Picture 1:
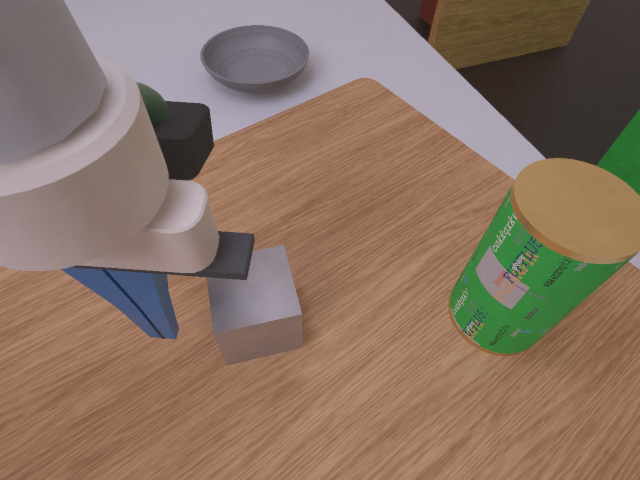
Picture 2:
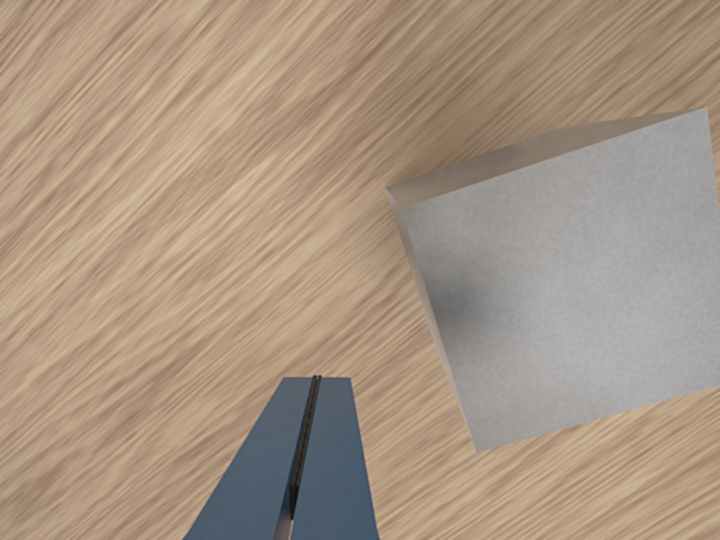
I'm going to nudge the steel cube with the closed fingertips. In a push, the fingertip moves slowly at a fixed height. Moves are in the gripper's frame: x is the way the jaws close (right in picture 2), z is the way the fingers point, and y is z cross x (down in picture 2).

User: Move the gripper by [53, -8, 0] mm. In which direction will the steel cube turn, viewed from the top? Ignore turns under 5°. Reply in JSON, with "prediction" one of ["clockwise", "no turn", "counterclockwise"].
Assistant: {"prediction": "counterclockwise"}

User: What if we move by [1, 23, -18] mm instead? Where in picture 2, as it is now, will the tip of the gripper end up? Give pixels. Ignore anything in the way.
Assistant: [315, 528]
